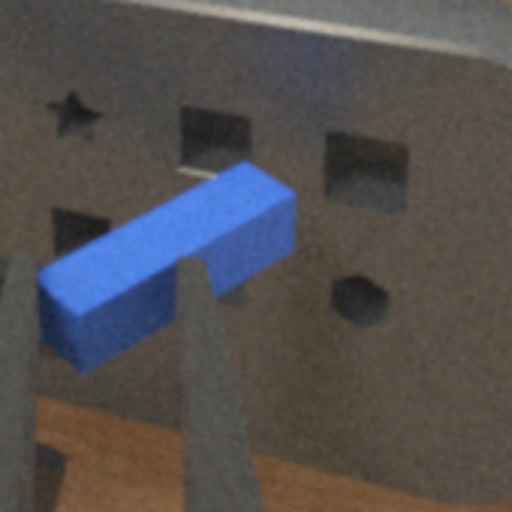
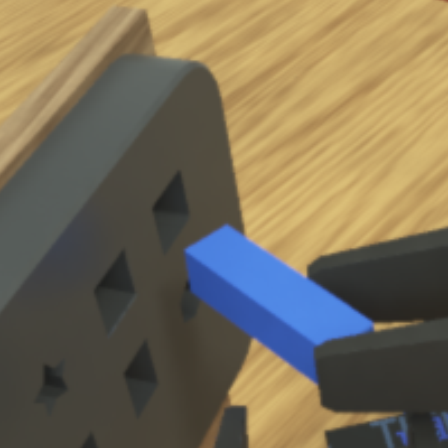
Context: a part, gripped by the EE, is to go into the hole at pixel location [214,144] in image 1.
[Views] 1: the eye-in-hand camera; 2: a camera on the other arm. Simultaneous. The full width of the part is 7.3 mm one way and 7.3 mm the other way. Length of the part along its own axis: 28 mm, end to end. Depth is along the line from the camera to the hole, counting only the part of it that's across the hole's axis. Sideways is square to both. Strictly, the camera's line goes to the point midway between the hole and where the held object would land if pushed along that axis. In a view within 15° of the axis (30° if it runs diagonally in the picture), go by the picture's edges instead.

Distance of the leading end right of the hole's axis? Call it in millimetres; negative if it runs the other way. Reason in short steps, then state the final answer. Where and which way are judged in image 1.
Leading end at (270, 205), hole at (214, 144)
Gap along the axis ≈ 9.0 mm
Pushed straight in, it lands at (296, 160)
Its miss has a component of 77.7 px right
Scale that way ≈ 9.31 px/mm
Offset = 77.7 / 9.31 = 8.3 mm
Answer: 8.3
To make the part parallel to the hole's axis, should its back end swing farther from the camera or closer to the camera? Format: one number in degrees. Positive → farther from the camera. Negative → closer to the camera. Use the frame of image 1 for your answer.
-13
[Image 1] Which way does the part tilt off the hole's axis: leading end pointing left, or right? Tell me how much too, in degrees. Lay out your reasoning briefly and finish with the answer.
Leading end at (270, 205)
20 mm back along its center line: (120, 289)
If it were straight, that would be at (201, 321)
The difference has a component of 85.2 px left
At about 10.75 px/mm, that's 85.2 / 10.75 = 7.9 mm
Its back end leans asin(7.9 / 20) = 23° that way, so its leading end points right
Answer: 23° right
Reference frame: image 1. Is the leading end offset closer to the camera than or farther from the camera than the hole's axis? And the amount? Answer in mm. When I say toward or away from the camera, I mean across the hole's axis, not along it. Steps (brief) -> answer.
Image 1: leading end at (270, 205), hole at (214, 144)
Image 2: leading end at (207, 257), hole at (116, 292)
Let g be the gap along the axis, d the offset away from image 1's camera, and s the offset to the right in image 1
s ≈ 8.4 mm
In image 1 it looks 1.9 mm out along the axis: 0.61 g + 0.79 d - 0.03 s = 1.9
In image 2 it looks 10.9 mm out along the axis: 0.89 g + 0.17 d + 0.43 s = 10.9
Solving: g = 9.0 mm, d = -4.2 mm
Answer: 4.2 mm closer
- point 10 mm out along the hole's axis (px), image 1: (181, 193)
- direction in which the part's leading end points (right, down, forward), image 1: [0.77, -0.35, 0.54]
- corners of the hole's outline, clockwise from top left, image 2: (124, 248), (137, 294), (108, 336), (94, 290)
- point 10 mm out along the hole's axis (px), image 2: (185, 306)
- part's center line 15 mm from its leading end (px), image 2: (282, 310)
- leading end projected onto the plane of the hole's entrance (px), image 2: (148, 246)
